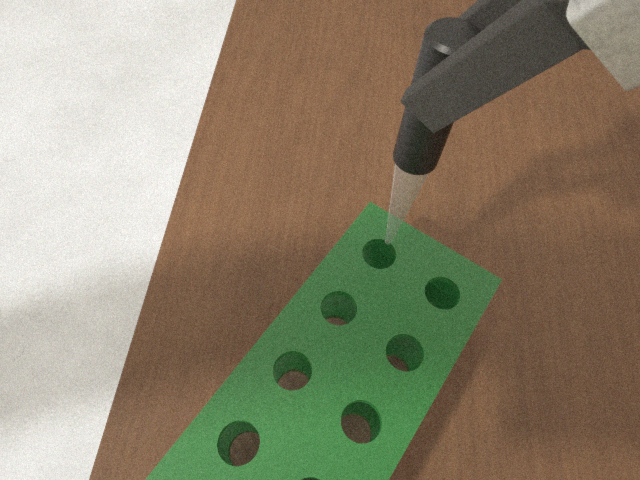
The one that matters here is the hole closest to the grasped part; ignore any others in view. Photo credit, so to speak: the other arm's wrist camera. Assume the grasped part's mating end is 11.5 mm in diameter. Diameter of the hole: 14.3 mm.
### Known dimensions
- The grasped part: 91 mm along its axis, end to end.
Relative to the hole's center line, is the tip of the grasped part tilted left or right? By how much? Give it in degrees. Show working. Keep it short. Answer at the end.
Tip at (387, 241)
50 mm back along its center line: (415, 155)
If it were straight, that would be at (414, 159)
The difference has a component of 0.3 px right
At about 3.35 px/mm, that's 0.3 / 3.35 = 0.1 mm
Its tail end leans asin(0.1 / 50) = 0° that way
=> 0°
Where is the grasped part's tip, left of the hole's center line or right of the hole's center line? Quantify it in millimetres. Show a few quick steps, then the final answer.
Tip at (387, 241), hole at (379, 253)
Gap along the axis ≈ 11.1 mm
Pushed straight in, it lands at (383, 255)
Its miss has a component of 4.7 px right
Scale that way ≈ 2.42 px/mm
Offset = 4.7 / 2.42 = 1.9 mm
=> right, 1.9 mm
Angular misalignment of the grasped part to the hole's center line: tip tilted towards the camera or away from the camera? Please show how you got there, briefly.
If it were straight, the grasped part would be seen about 31° from end-on
It's seen about 33° from end-on
Its tail end leans 33 - 31 = 2° away from the camera, so its tip points towards the camera
=> towards
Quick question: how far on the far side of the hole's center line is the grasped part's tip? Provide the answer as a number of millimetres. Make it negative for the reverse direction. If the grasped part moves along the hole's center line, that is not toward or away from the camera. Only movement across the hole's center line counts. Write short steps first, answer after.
Tip at (387, 241), hole at (379, 253)
Gap along the axis ≈ 11.1 mm
Pushed straight in, it lands at (383, 255)
Its miss has a component of 0.2 px towards the camera
Scale that way ≈ 2.09 px/mm
Offset = 0.2 / 2.09 = 0.1 mm
=> -0.1
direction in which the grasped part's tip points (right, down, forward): [-0.05, 0.52, 0.85]
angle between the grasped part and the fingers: 32°
